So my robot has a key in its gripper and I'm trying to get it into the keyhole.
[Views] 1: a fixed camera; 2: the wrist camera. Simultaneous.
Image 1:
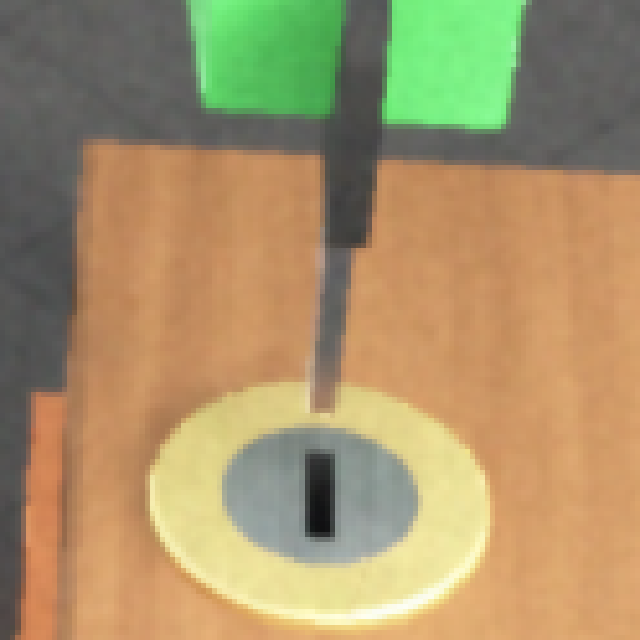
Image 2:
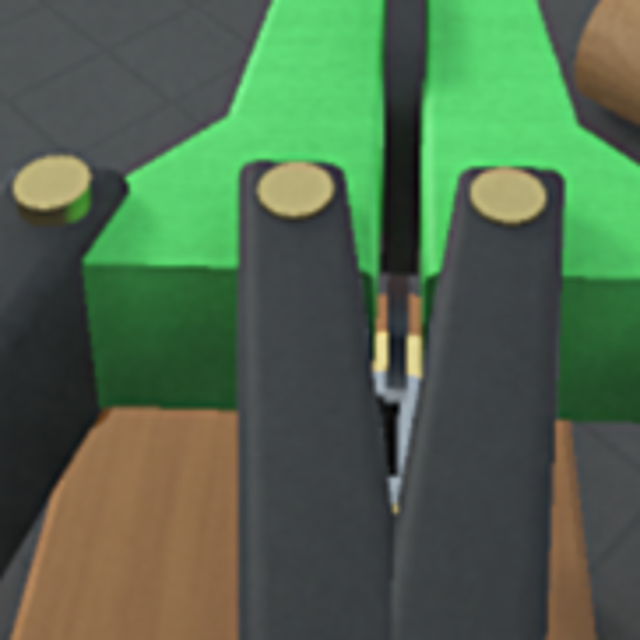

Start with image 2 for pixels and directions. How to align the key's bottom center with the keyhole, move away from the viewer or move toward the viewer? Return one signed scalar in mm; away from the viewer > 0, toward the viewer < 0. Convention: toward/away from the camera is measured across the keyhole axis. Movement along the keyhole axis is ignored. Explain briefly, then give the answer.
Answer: Image 2: bottom at (396, 389), keyhole at (387, 434)
Image 1: bottom at (319, 401), keyhole at (320, 495)
Let g be the gap along the axis, d the offset away from image 2's camera, and s the offset to the right in image 2
s ≈ 0.7 mm
In image 2 it looks 3.8 mm out along the axis: 0.61 g + 0.79 d = 3.8
In image 1 it looks 6.8 mm out along the axis: 0.72 g - 0.69 d - 0.06 s = 6.8
Solving: g = 8.1 mm, d = -1.5 mm
=> +1.5
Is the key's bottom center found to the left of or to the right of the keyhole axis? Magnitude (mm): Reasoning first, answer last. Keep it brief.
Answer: Bottom at (396, 389), keyhole at (387, 434)
Gap along the axis ≈ 8.1 mm
Pushed straight in, it lands at (395, 448)
Its miss has a component of 7.7 px to the right
Scale that way ≈ 10.27 px/mm
Offset = 7.7 / 10.27 = 0.7 mm
=> 0.7 mm right
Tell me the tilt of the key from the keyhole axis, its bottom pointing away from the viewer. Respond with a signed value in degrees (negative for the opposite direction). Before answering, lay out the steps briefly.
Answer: If it were straight, the key would be seen about 40° from end-on
It's seen about 40° from end-on
Its top leans 40 - 40 = 0°
=> 0
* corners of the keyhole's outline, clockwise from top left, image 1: (304, 451), (336, 453), (336, 539), (304, 538)
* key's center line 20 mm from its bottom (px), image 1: (341, 197)
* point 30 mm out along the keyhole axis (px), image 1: (354, 190)
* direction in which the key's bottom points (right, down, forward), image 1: [-0.08, 0.69, 0.72]
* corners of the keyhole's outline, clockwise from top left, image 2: (377, 394), (400, 395), (398, 477), (373, 476)
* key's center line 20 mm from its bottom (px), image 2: (400, 226)
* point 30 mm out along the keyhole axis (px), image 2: (391, 198)
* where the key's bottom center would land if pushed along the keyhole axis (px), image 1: (310, 481)
